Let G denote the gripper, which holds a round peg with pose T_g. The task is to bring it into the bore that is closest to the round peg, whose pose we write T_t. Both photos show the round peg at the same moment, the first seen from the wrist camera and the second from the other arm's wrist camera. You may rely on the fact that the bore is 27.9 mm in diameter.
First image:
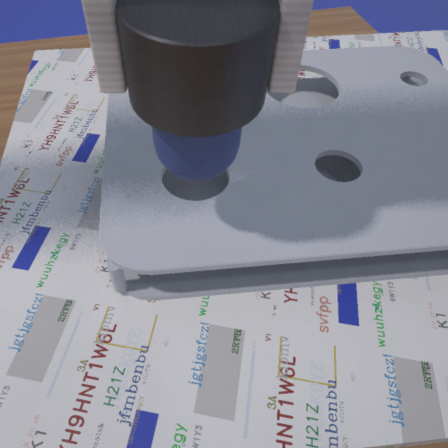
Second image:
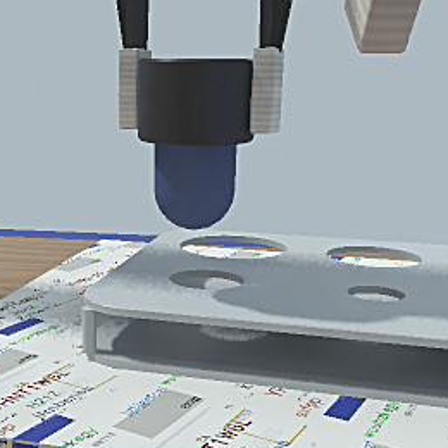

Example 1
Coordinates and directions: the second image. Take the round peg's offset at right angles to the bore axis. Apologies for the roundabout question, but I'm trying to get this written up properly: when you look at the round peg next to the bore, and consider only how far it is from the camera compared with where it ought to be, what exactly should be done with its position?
Move it farther from the camera

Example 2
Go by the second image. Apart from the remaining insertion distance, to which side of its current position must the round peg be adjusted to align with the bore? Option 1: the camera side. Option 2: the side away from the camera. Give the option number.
2

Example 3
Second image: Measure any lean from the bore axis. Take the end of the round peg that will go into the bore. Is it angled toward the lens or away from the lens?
Away from the lens

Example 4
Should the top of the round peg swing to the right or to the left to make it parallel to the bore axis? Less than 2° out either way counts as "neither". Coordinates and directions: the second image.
neither

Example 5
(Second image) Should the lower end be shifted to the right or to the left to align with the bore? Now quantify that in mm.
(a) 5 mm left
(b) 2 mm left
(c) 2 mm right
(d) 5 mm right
d

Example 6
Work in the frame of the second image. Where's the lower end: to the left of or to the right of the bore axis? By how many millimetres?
5 mm left

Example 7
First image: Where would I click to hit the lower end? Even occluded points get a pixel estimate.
(196, 167)

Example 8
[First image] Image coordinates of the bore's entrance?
(195, 175)

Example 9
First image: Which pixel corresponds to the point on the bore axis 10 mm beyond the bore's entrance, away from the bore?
(195, 157)

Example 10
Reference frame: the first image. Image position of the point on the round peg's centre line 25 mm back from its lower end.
(197, 106)

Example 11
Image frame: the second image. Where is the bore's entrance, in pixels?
(206, 279)

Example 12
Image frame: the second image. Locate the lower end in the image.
(193, 227)

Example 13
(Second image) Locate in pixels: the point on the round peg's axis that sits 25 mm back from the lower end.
(195, 153)

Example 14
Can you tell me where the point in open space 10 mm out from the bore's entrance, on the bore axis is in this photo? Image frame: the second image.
(207, 252)

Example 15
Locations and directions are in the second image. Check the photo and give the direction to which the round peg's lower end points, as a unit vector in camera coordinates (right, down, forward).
[0.00, 0.96, 0.29]

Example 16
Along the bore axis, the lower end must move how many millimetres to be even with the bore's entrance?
23 mm

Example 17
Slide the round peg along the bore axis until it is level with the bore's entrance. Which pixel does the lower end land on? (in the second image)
(191, 292)

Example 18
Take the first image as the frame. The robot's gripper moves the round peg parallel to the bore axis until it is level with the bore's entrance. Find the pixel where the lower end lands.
(196, 211)
